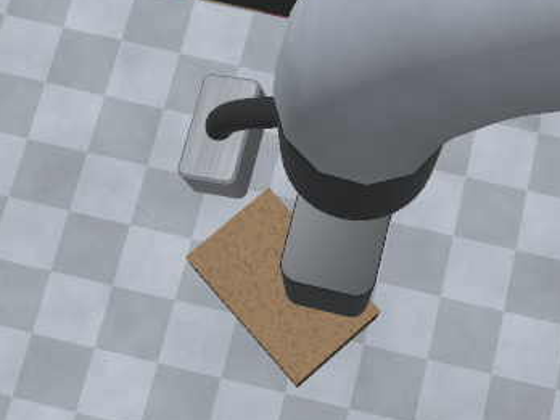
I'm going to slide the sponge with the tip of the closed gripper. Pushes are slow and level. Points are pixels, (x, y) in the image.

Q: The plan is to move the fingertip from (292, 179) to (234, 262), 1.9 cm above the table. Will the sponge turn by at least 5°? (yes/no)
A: yes

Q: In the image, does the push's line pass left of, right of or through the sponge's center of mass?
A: Left of it

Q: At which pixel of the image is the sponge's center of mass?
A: (283, 287)

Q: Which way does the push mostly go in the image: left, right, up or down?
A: down
